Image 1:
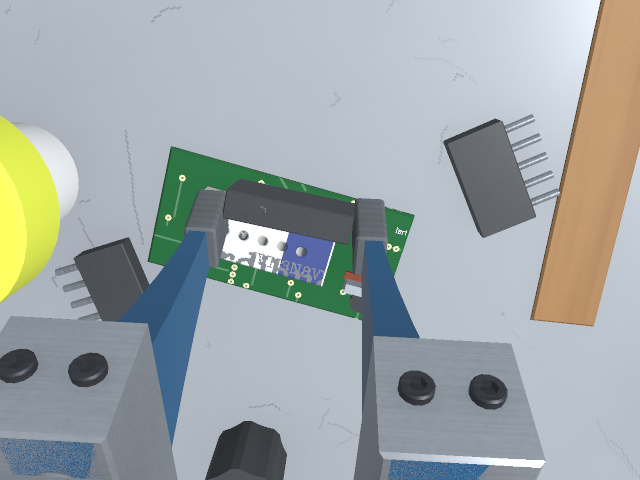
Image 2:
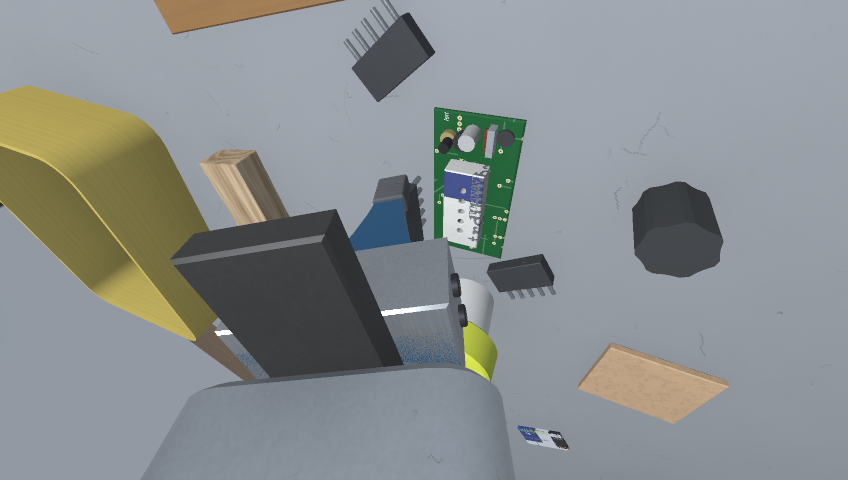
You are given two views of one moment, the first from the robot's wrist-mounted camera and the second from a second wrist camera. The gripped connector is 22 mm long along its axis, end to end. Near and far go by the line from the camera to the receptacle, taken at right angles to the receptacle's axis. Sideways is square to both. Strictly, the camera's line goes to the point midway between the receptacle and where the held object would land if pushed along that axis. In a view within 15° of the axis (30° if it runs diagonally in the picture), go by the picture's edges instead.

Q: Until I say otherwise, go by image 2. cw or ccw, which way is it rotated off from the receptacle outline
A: ccw

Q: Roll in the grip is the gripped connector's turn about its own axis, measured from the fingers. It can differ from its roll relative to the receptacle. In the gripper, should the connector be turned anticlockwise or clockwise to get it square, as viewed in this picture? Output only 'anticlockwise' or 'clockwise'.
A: anticlockwise

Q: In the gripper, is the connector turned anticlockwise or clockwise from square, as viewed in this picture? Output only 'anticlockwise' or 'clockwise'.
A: clockwise

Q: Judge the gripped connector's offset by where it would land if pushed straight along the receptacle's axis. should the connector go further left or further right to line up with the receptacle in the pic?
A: further right

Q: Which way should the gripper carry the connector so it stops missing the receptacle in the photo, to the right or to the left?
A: It should carry it to the right.

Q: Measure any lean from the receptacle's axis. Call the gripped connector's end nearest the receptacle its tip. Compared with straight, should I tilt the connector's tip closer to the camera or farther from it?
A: Farther from the camera.
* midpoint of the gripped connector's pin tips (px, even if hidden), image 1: (298, 197)
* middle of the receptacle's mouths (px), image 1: (262, 241)
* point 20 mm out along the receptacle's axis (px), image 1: (250, 268)
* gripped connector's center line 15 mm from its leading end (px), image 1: (291, 210)
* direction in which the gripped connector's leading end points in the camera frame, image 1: [0.07, -0.25, 0.97]
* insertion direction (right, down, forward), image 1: [0.04, -0.29, 0.96]
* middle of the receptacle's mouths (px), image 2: (461, 212)
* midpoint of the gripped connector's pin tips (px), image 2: (421, 199)
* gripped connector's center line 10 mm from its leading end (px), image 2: (410, 215)
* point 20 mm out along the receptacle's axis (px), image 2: (444, 244)
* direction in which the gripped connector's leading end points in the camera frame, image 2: [0.40, -0.66, 0.64]
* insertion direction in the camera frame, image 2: [0.37, -0.64, 0.68]
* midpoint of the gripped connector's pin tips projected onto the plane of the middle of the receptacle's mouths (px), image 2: (426, 192)
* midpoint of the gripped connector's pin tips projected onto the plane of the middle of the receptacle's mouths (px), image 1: (300, 192)

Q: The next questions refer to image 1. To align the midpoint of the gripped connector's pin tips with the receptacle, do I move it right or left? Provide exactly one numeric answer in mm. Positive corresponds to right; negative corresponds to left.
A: -4

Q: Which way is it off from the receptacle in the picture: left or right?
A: Right
